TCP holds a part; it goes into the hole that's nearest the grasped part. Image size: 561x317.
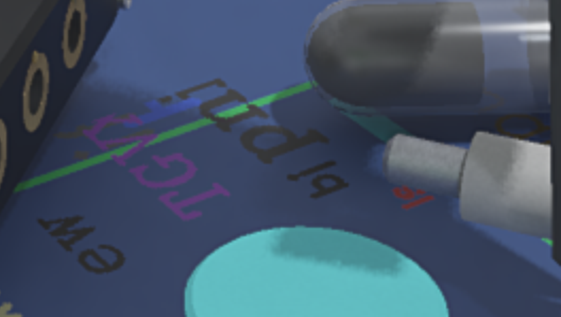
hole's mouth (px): (35,92)
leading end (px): (387,156)
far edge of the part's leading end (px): (391,157)
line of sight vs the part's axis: 77 degrees
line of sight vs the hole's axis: 73 degrees
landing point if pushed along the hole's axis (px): (36,103)
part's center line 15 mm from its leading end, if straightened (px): (480,171)

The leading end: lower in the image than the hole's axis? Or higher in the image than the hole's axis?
lower

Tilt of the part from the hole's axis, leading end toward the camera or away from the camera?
away

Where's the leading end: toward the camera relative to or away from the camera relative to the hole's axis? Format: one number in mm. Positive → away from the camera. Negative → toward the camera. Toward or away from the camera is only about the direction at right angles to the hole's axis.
1.6
